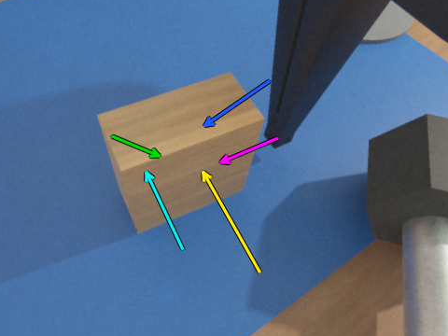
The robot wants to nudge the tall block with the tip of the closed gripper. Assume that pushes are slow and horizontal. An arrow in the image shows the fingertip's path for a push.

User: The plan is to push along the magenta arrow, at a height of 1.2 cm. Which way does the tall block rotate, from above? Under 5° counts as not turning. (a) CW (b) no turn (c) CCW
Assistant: b
